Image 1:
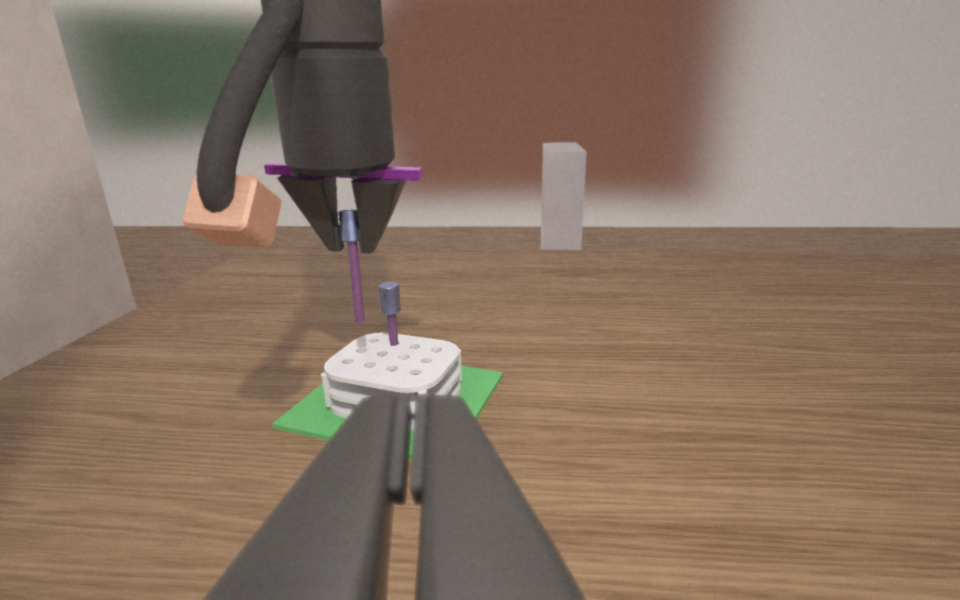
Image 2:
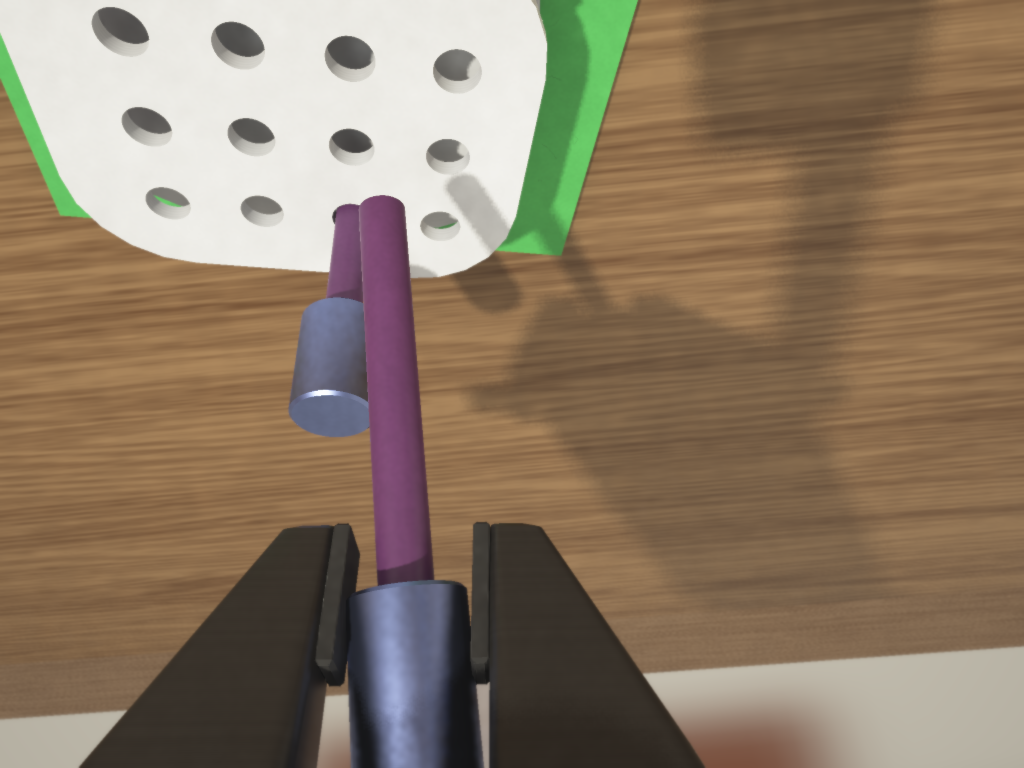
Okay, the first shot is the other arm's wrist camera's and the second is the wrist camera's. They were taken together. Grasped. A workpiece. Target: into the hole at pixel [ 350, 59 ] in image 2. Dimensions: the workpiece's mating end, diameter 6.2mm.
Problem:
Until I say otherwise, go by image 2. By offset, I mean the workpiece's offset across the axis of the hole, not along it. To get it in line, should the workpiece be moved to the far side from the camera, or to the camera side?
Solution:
To the camera side, 3.3 mm.
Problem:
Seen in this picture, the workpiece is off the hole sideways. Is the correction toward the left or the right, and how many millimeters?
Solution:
Toward the left, 6.5 mm
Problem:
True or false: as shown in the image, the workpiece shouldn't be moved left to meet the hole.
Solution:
False
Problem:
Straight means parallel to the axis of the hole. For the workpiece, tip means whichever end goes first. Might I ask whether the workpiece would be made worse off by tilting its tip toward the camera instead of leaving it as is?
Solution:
Yes
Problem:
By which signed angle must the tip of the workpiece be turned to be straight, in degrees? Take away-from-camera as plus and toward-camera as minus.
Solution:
+10°
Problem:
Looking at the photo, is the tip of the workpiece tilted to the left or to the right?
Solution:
To the left.
